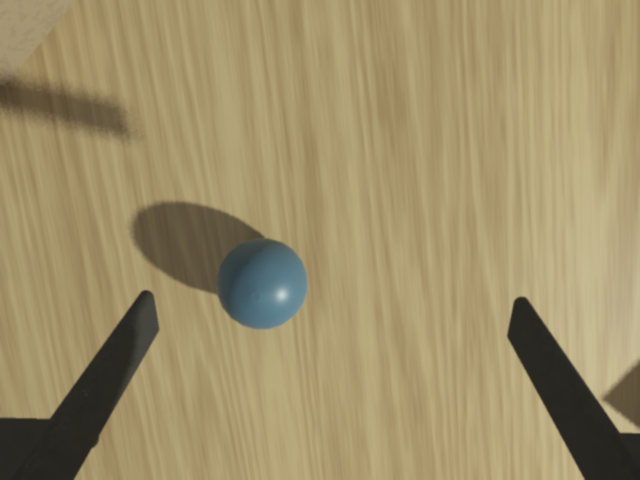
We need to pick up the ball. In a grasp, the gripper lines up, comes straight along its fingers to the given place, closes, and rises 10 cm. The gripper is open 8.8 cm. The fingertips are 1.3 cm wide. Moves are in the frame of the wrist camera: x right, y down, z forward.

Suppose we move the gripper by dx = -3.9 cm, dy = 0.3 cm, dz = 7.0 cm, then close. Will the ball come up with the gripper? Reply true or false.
true
